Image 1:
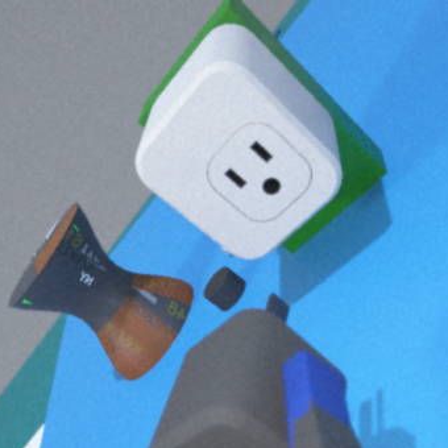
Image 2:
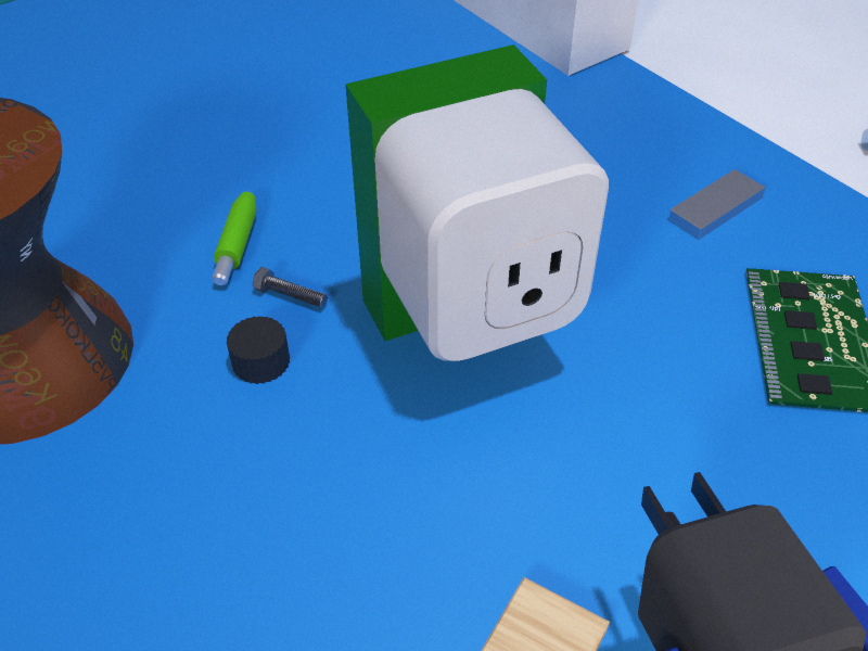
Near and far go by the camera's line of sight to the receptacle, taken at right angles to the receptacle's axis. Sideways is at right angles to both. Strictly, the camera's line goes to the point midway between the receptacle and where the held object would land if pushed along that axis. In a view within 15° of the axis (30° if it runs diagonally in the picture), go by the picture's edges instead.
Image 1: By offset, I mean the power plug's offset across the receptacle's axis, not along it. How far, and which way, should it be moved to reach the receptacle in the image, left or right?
6 mm left
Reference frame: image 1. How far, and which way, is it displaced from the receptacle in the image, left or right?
6 mm right
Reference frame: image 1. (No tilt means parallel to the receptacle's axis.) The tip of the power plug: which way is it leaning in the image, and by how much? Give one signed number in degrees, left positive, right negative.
-10°
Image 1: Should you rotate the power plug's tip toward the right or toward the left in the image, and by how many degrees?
Toward the left, 10°
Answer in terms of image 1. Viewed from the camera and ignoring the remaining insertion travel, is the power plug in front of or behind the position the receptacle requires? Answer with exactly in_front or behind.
behind
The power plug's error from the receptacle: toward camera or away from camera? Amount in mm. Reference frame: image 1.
Away from camera, 7 mm.
